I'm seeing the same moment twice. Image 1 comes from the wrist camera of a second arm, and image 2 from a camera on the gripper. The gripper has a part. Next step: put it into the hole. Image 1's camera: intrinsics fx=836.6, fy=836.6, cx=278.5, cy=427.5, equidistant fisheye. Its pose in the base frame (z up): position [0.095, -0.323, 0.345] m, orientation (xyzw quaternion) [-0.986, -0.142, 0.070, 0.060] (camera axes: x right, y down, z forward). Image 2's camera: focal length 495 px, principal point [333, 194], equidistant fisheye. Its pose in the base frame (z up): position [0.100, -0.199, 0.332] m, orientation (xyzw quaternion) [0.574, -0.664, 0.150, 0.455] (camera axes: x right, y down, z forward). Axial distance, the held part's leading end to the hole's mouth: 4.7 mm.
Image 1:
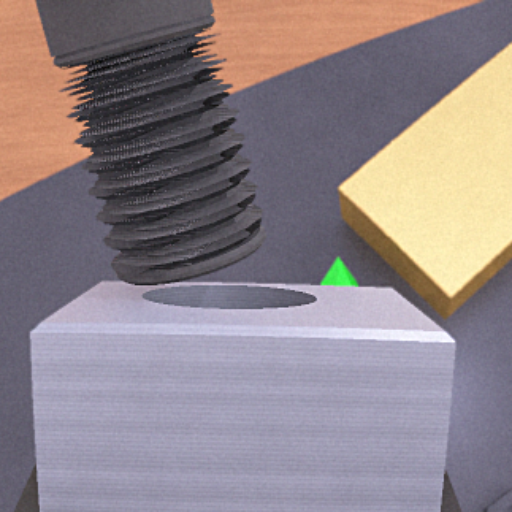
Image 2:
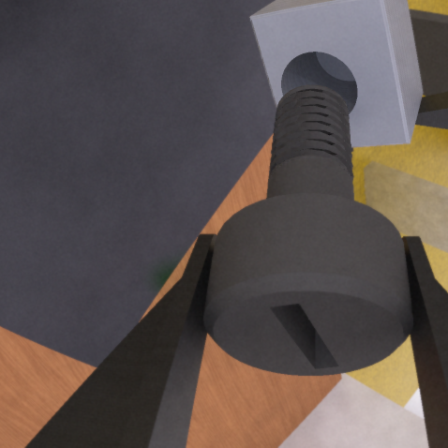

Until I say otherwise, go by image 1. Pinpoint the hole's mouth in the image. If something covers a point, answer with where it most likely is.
[229, 295]
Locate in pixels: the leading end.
[191, 256]
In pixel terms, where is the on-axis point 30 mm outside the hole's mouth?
[236, 50]
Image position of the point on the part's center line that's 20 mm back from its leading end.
[149, 100]
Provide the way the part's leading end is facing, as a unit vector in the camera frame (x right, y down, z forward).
[0.21, 0.85, 0.49]
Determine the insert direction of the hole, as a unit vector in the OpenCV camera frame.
[-0.03, 0.96, 0.29]
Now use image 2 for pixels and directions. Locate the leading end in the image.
[312, 113]
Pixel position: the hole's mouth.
[318, 89]
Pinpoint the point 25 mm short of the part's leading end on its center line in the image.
[310, 179]
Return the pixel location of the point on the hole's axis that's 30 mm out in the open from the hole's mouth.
[280, 142]
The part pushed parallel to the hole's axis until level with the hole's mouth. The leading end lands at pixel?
[317, 106]
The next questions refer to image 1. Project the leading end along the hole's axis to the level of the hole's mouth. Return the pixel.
[191, 293]
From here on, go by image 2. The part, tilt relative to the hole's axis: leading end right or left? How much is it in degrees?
15° left
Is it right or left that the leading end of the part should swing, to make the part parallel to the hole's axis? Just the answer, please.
Right
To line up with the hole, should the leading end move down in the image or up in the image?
Up
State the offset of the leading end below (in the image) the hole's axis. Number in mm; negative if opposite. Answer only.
5
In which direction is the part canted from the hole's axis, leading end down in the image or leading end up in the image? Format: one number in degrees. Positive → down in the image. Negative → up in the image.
-11
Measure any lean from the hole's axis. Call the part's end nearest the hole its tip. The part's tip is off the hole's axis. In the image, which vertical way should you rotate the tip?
Down
